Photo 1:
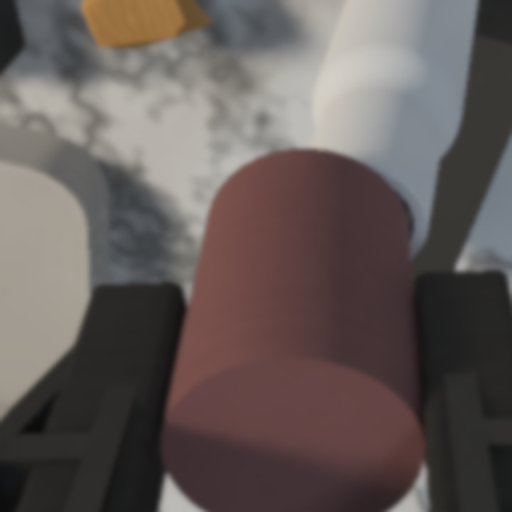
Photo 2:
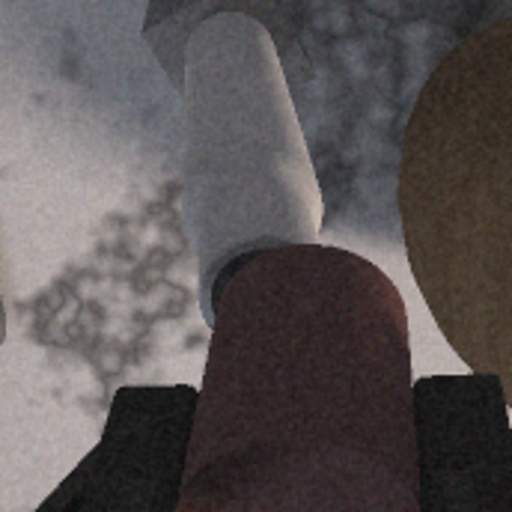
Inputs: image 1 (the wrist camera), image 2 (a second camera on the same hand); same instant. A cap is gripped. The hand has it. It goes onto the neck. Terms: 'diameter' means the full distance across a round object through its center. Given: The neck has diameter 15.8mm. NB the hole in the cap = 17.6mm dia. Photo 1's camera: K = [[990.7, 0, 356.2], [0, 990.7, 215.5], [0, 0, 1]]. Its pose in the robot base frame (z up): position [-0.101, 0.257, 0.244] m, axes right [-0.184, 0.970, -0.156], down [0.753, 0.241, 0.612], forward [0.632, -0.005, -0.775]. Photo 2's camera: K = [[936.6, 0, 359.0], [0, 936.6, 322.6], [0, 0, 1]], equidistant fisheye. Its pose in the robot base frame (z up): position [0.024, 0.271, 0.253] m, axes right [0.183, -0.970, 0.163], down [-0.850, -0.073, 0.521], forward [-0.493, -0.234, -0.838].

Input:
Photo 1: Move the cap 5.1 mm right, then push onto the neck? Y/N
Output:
No. Swing the cap's tail end 8° left and 5° away from the camera, pivoting on its leading end. Then make that move, and slide it straight on.
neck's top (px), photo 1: [358, 221]
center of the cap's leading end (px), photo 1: [307, 232]
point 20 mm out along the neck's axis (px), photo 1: [326, 347]
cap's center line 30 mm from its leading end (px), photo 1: [294, 441]
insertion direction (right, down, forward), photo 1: [0.16, -0.61, 0.78]
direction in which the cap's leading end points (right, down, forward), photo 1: [0.00, -0.57, 0.82]
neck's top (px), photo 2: [265, 297]
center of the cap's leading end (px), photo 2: [311, 325]
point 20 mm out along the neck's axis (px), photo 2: [281, 397]
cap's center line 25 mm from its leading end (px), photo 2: [301, 479]
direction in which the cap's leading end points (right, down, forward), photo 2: [0.00, -0.57, 0.82]
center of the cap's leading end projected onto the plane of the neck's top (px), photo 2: [307, 304]
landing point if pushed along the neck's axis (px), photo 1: [315, 206]
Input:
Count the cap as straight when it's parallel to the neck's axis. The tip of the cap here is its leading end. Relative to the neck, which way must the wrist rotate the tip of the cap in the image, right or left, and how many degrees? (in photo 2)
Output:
Left, 9 degrees
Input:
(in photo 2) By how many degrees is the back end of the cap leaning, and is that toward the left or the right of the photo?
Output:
9°, toward the left.
